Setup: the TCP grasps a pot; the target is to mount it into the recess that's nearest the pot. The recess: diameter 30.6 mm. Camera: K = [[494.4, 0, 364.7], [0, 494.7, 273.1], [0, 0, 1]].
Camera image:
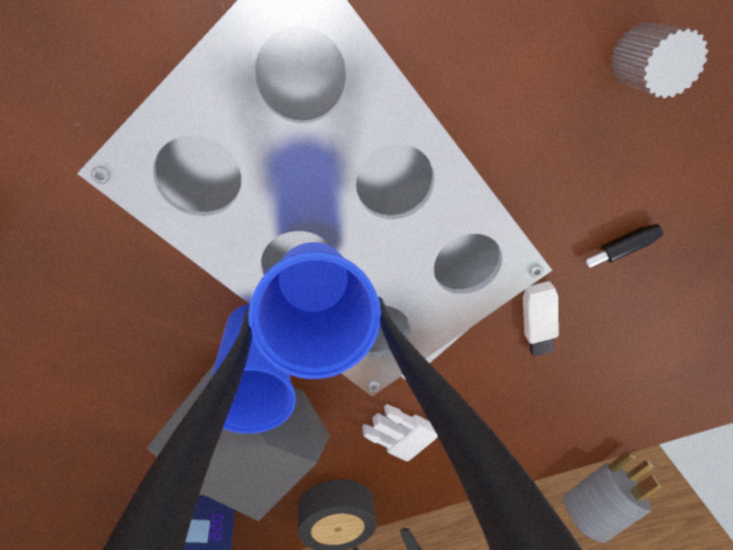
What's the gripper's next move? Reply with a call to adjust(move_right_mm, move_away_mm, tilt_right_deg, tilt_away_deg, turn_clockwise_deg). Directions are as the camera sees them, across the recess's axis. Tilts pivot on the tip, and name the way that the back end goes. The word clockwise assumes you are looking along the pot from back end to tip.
adjust(-5.5, 1.9, 1, 20, 0)
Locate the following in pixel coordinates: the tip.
[313, 278]
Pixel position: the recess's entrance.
[298, 264]
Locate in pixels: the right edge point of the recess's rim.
[335, 262]
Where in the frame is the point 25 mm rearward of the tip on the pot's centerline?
[314, 294]
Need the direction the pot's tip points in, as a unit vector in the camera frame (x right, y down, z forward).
[-0.11, -0.21, 0.97]
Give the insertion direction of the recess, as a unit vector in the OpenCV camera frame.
[-0.13, -0.53, 0.84]
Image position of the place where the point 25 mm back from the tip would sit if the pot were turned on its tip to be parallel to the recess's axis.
[316, 317]
